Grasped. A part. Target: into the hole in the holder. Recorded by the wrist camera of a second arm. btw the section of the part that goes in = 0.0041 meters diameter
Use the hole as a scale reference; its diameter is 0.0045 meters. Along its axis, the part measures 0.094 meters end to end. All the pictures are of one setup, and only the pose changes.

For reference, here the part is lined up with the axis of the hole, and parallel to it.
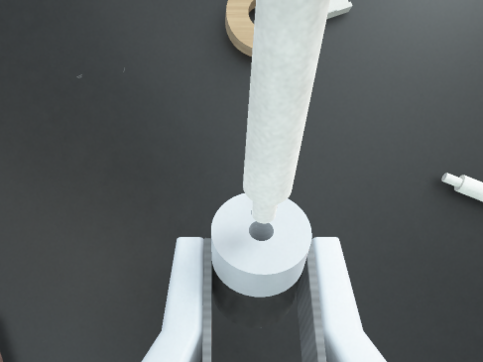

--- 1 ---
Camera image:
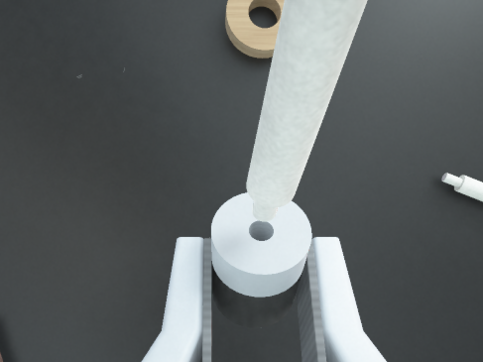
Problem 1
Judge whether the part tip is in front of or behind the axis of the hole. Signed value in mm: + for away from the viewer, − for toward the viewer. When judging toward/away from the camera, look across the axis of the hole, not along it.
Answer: 0.0
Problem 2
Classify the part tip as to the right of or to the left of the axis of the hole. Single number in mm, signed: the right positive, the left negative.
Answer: 0.0
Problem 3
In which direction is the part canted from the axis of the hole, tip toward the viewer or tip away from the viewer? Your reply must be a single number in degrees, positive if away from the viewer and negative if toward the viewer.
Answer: +4.7
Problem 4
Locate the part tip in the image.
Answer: (263, 211)
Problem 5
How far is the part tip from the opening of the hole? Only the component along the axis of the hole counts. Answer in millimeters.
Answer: 5.6 mm

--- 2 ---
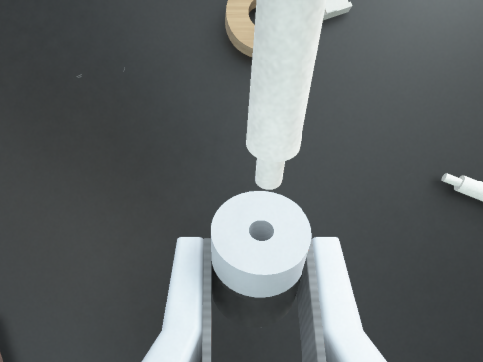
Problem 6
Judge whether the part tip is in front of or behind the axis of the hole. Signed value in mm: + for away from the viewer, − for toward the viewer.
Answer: 0.0
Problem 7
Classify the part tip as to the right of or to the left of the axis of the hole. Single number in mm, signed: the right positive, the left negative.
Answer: 0.0
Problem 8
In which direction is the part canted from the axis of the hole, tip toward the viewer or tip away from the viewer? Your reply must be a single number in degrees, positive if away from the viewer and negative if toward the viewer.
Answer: -5.6
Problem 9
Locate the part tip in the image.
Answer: (268, 181)
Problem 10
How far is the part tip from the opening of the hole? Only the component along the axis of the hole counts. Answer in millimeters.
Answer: 13.6 mm

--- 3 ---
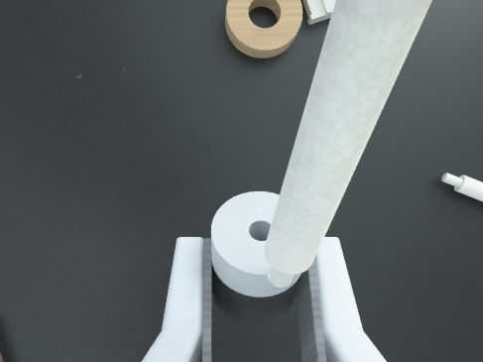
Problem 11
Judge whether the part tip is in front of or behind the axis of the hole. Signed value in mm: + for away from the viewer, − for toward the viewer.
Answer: -9.0
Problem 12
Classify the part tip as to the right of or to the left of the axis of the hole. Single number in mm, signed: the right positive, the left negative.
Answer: +4.5
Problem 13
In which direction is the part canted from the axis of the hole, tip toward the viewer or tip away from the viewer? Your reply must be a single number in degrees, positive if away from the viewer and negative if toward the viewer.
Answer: -2.4
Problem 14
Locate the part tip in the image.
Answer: (280, 277)
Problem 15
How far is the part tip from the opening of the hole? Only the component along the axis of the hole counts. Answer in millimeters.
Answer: 0.5 mm

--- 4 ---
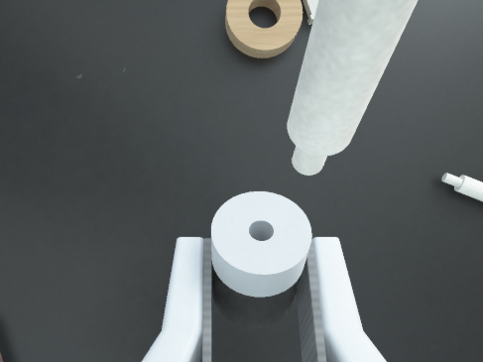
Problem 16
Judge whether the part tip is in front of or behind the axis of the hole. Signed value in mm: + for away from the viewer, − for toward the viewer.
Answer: -4.6
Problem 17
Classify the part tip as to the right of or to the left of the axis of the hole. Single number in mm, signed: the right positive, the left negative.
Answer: +5.0
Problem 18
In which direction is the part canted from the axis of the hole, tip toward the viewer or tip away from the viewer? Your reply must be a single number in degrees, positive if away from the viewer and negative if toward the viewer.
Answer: +9.6
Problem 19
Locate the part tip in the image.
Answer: (307, 162)
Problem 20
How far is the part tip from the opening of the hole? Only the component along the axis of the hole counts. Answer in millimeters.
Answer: 23.9 mm

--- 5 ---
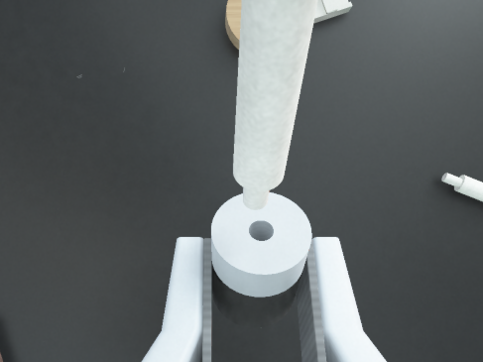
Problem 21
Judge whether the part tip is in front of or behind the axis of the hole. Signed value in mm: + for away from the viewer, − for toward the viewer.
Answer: -0.5
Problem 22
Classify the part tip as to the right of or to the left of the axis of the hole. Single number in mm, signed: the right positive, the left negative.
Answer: -1.7
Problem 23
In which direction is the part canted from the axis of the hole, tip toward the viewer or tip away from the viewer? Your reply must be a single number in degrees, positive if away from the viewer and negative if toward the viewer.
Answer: +1.9
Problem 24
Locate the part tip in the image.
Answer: (254, 200)
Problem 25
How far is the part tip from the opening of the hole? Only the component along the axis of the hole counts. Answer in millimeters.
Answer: 9.1 mm

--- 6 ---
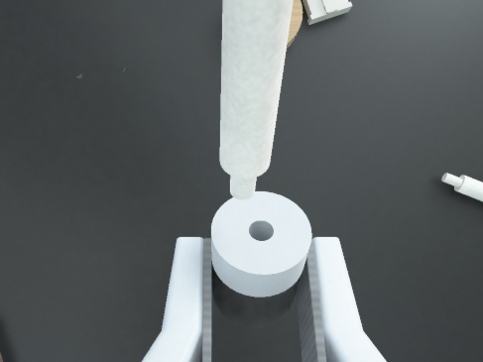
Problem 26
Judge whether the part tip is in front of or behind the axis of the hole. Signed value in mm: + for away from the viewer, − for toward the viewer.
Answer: +1.3
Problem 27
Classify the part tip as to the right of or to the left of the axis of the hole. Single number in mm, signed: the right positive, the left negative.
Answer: -3.9
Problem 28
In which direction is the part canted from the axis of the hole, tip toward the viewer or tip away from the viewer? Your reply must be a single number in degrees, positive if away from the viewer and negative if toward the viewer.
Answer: -0.7
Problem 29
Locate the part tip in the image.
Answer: (242, 190)
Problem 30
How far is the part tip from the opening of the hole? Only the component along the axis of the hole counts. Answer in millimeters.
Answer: 9.0 mm
